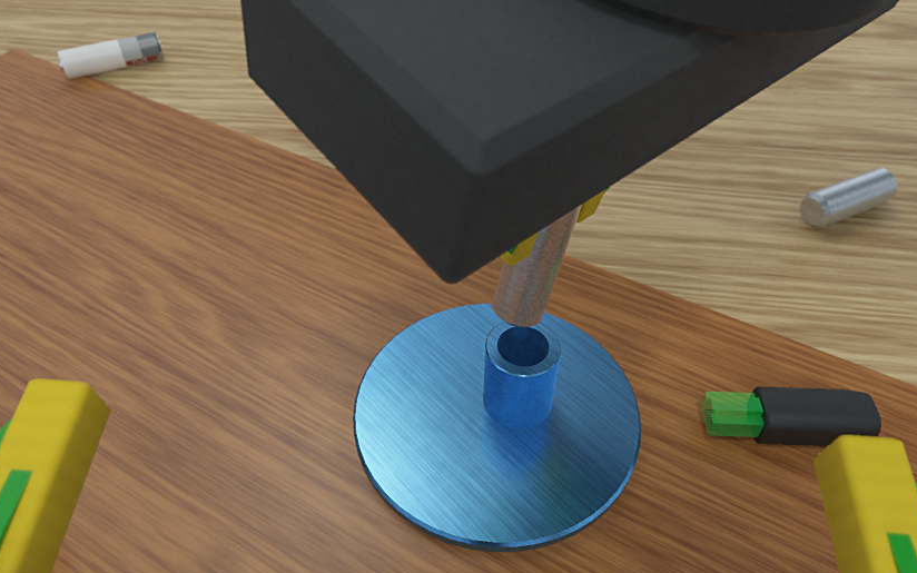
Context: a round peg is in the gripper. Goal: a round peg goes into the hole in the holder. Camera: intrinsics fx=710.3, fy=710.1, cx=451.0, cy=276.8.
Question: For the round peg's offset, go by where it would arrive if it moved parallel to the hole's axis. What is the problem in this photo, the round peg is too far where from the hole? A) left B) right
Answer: A
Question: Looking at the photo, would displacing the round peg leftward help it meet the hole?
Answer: No
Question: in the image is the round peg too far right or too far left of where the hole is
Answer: too far left
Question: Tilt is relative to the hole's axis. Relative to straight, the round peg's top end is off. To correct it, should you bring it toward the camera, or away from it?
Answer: toward
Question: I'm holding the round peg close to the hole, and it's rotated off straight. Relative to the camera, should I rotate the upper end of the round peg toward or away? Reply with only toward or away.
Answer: toward
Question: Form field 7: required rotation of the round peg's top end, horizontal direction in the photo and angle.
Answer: Left, 11°
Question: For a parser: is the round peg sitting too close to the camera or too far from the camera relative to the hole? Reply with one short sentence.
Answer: It is too far from the camera.
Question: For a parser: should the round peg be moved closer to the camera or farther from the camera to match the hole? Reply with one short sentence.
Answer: It should be moved closer to the camera.
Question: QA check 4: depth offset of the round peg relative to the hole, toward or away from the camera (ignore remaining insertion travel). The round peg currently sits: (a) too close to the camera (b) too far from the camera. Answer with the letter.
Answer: b
